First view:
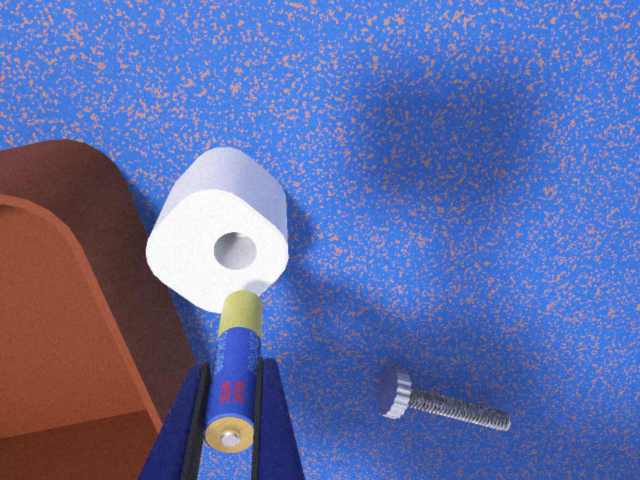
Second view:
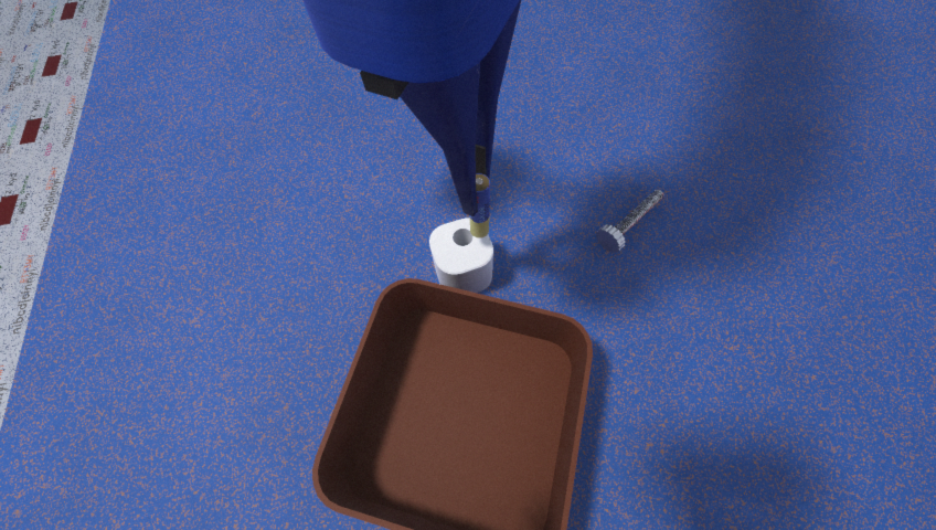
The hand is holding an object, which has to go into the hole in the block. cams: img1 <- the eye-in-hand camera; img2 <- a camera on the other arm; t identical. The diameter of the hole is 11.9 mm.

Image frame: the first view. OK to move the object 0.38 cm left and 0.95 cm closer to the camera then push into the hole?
Yes. It's already straight, so go ahead.
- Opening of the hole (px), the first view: (235, 251)
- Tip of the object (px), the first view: (242, 306)
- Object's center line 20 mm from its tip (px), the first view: (238, 354)
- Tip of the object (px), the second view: (479, 230)
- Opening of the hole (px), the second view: (462, 237)
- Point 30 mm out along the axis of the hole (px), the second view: (460, 208)
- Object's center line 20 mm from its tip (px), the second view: (479, 210)
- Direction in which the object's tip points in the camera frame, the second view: [0.01, 0.43, 0.90]
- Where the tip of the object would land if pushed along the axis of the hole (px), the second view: (479, 240)
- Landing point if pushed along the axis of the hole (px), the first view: (245, 282)
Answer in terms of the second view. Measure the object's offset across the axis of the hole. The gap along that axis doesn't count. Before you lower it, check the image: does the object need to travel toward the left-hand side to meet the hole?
Yes
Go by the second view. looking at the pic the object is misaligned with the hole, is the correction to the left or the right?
to the left
